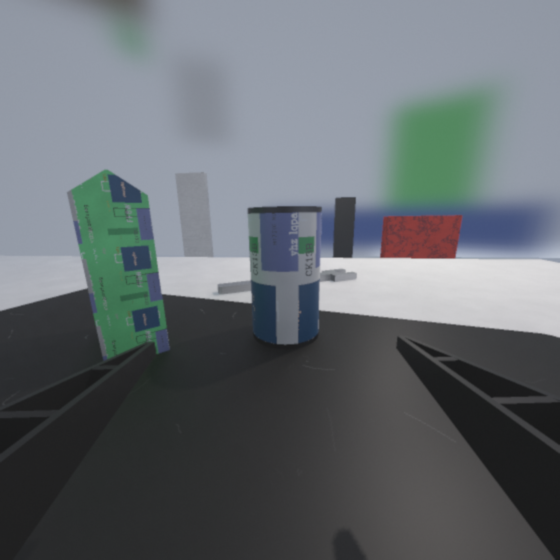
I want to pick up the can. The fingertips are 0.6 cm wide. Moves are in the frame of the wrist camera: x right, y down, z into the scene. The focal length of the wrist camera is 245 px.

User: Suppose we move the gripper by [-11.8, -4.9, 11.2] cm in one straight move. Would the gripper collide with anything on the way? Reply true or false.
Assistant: true

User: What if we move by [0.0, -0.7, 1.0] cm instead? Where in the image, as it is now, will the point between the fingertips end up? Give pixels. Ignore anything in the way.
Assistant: [277, 324]

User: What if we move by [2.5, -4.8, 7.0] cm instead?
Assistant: [312, 251]
